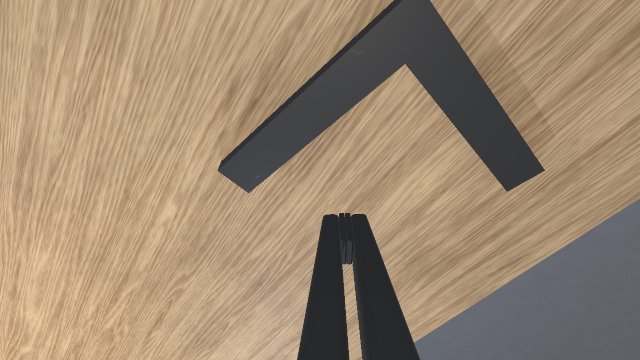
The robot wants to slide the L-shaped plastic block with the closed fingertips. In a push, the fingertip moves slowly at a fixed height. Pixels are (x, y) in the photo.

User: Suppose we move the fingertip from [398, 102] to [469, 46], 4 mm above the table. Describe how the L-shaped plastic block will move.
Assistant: It slides along with almost no turn.
